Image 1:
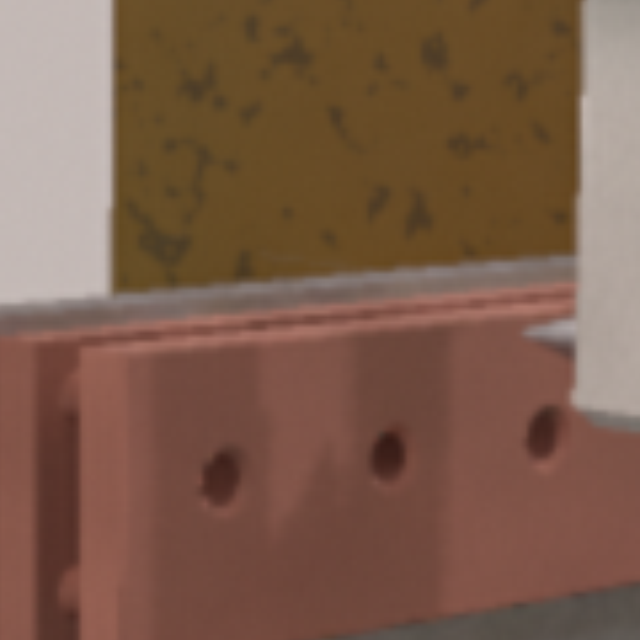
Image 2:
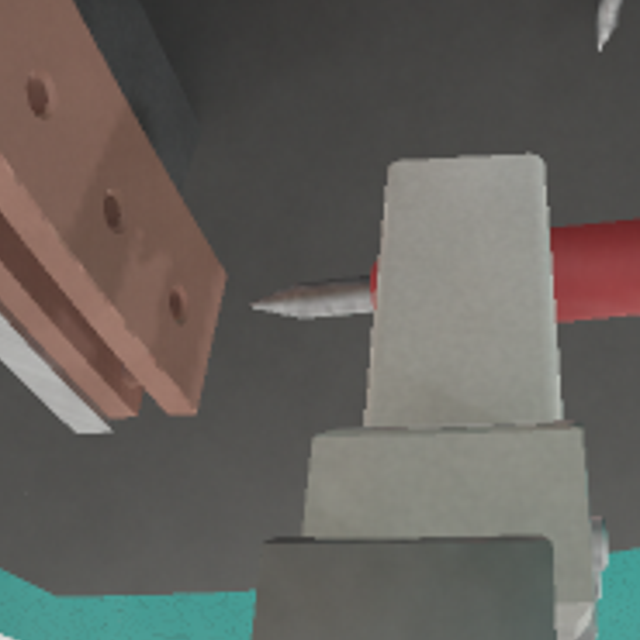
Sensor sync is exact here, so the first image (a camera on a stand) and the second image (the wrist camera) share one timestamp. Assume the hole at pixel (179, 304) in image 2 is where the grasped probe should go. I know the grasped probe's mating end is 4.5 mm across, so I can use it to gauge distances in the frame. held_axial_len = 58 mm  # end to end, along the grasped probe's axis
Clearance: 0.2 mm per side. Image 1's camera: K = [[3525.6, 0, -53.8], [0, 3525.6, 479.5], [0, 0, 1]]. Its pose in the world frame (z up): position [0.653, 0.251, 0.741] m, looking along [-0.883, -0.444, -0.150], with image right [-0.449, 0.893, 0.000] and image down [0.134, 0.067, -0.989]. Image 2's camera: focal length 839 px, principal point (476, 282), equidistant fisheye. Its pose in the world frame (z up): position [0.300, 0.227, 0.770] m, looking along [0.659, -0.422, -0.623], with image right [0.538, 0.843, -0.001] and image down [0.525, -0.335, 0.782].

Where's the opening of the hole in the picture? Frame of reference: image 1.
(227, 481)
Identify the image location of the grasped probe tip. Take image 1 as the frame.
(526, 333)
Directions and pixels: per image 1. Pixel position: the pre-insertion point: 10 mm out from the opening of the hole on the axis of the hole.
(306, 494)
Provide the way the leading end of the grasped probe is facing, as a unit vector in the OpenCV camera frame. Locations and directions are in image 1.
[-0.64, -0.11, 0.76]
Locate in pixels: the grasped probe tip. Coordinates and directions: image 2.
(252, 305)
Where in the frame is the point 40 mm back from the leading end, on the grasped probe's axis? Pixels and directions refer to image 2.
(569, 273)
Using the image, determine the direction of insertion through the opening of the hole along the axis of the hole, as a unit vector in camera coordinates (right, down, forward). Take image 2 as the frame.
[-0.99, 0.10, 0.13]
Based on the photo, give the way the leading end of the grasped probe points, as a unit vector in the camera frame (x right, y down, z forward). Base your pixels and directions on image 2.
[-0.99, 0.10, 0.13]
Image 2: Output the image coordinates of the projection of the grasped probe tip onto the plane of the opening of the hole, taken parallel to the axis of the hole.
(111, 319)
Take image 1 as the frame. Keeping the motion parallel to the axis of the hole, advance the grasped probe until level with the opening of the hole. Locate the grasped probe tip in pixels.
(348, 314)
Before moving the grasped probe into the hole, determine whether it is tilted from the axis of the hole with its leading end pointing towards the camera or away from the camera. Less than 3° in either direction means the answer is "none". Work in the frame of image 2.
none
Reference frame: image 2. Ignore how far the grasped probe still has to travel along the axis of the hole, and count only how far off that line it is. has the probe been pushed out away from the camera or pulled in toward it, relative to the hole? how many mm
pulled in toward the camera, 21 mm
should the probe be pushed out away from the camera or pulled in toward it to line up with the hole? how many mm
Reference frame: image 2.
pushed out away from the camera, 21 mm
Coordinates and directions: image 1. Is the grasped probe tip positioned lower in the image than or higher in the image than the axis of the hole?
Higher
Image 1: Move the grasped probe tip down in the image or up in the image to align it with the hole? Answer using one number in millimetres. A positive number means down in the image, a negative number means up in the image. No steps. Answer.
17
